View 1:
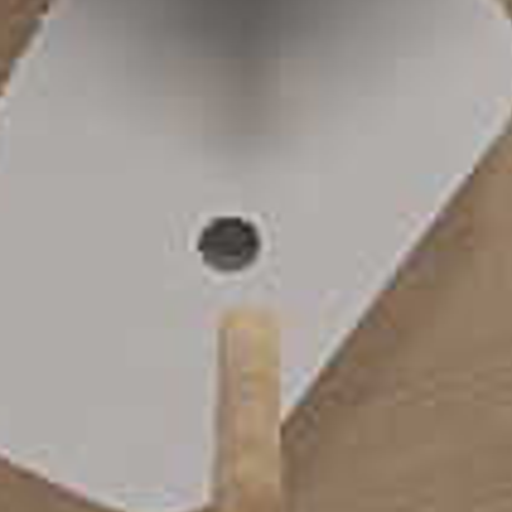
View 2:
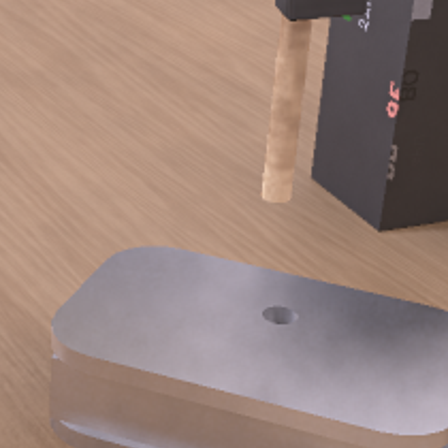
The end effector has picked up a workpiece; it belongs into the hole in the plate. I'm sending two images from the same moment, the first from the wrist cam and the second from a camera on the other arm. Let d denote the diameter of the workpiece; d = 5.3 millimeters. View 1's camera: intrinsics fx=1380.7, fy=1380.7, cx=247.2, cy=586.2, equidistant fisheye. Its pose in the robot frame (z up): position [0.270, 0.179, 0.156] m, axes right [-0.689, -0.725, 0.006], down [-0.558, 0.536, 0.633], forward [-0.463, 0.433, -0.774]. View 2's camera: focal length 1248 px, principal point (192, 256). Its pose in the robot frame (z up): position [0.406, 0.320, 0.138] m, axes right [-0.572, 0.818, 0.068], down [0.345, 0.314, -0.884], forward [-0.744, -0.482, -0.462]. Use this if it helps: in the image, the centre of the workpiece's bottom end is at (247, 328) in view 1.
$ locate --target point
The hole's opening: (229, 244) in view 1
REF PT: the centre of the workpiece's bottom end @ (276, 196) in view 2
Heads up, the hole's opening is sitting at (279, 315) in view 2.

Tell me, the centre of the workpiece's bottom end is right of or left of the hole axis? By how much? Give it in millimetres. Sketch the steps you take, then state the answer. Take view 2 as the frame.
Tip at (276, 196), hole at (279, 315)
Gap along the axis ≈ 23.9 mm
Pushed straight in, it lands at (263, 311)
Its miss has a component of 16.6 px left
Scale that way ≈ 5.3 px/mm
Offset = 16.6 / 5.3 = 3.1 mm
So: left, 3.1 mm
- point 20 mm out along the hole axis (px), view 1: (228, 334)
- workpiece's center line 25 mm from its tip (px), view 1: (247, 488)
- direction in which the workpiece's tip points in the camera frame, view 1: [0.00, -0.64, 0.77]
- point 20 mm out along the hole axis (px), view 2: (291, 220)
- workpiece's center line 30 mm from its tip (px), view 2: (294, 36)
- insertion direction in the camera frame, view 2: [-0.07, 0.88, 0.46]
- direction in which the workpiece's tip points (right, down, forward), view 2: [-0.07, 0.88, 0.47]
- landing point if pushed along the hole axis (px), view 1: (246, 221)

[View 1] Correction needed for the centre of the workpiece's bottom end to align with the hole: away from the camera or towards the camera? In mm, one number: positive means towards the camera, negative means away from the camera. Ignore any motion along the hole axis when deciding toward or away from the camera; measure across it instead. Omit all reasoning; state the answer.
-2.7
